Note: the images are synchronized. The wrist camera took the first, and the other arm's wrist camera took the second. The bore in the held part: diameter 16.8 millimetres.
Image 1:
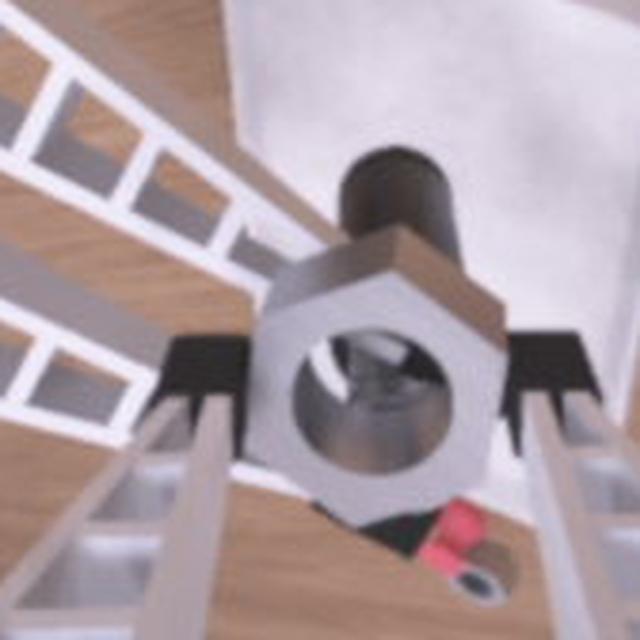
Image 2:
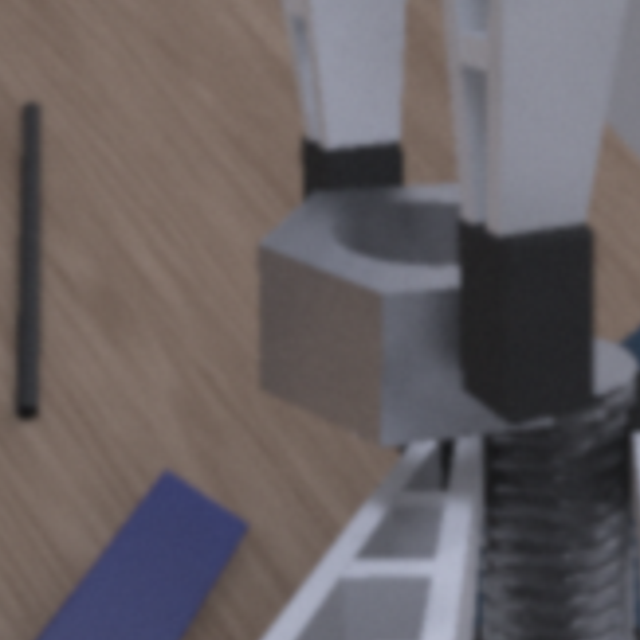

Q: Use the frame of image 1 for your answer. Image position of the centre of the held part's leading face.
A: (382,344)
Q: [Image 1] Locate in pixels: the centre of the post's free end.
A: (409,456)
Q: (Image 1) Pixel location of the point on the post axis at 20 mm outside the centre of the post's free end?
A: (415,555)
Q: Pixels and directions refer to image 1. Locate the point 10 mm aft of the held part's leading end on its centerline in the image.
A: (375,386)
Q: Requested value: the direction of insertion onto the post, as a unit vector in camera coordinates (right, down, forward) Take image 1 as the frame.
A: [-0.01, -0.26, 0.97]
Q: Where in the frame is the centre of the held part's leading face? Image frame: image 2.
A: (425,372)
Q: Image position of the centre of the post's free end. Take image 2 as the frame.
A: (558,359)
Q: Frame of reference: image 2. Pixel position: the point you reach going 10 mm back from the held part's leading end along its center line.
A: (428,269)
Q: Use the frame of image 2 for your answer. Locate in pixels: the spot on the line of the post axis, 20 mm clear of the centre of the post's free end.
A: (558,162)
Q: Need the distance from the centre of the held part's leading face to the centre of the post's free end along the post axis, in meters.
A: 0.0029 m
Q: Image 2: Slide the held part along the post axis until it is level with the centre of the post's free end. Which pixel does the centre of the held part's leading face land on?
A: (426,401)
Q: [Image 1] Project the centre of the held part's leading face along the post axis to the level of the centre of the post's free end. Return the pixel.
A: (382,334)
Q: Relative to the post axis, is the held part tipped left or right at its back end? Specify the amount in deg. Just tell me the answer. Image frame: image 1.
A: Left, 5°
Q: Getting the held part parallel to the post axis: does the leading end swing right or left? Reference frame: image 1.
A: Left
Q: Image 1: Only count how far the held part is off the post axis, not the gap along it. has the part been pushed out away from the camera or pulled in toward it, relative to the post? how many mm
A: pulled in toward the camera, 15.8 mm
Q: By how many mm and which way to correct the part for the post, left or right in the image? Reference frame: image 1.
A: 2.6 mm right
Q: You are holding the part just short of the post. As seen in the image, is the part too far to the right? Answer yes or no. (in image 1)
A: No
